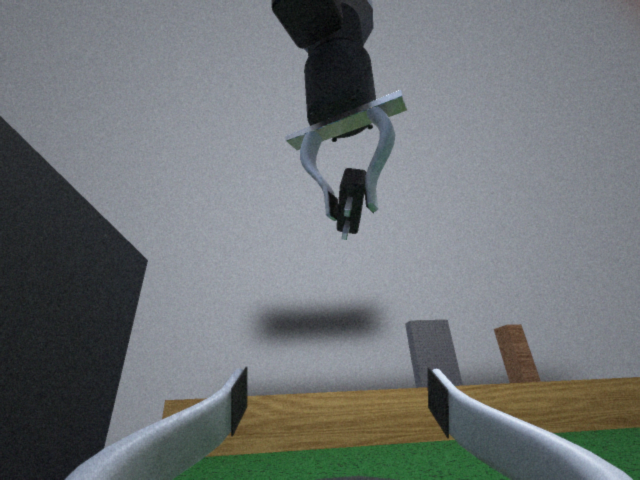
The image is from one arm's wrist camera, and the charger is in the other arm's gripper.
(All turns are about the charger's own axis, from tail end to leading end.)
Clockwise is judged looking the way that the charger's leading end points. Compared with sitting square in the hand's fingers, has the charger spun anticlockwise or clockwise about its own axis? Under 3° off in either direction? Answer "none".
Anticlockwise

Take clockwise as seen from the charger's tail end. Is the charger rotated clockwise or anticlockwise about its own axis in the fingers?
Anticlockwise

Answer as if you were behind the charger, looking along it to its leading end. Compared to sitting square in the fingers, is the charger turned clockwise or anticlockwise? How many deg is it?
27° anticlockwise

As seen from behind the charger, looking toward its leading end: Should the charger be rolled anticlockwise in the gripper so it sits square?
No
